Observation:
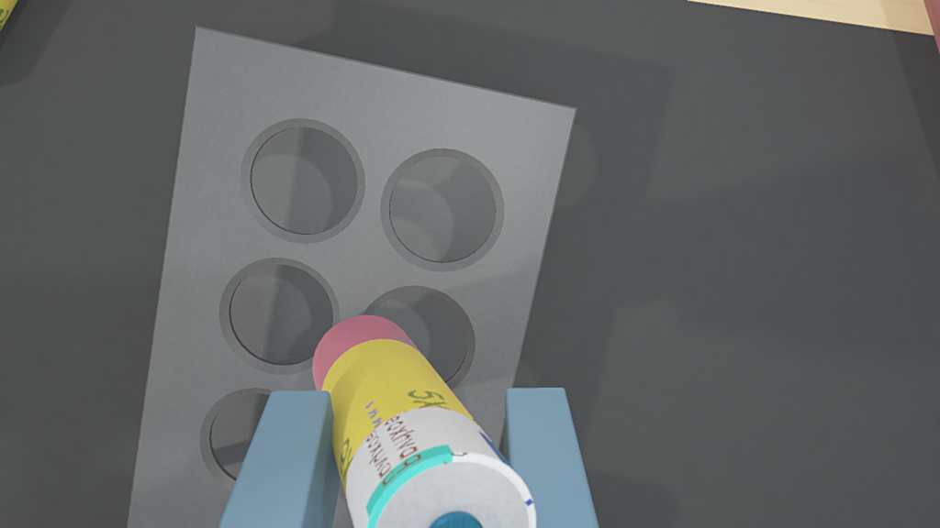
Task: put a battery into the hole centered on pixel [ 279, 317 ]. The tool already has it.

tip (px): (364, 364)
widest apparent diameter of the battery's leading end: 104 px
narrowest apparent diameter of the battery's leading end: 96 px
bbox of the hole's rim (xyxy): [227, 265, 332, 367]
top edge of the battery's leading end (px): (362, 314)
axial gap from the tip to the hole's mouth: 2.9 mm
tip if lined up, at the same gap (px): (276, 320)
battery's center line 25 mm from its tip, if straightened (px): (343, 410)
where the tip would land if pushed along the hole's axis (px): (366, 360)

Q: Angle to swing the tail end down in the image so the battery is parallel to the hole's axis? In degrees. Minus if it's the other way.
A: 1

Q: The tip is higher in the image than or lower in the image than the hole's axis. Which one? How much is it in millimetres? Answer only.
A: 9.3 mm lower

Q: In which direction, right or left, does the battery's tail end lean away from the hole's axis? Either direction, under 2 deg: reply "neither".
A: right

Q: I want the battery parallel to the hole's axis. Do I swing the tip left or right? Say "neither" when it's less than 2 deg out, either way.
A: right
